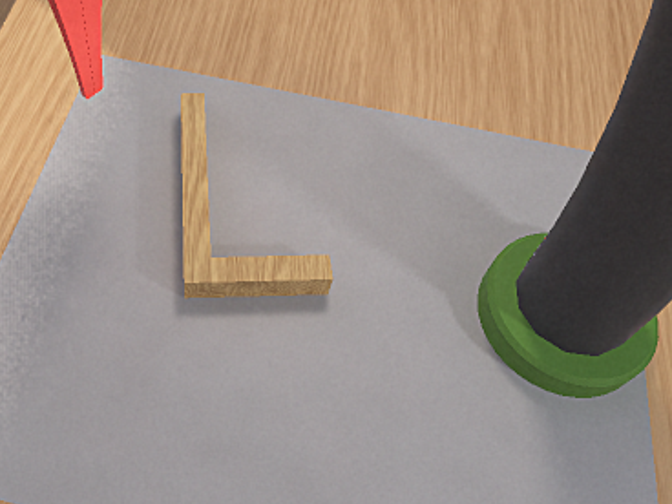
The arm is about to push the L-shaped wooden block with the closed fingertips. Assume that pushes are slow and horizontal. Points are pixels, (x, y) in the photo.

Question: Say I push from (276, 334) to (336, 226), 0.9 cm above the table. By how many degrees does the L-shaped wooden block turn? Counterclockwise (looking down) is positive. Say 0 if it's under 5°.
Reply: 28
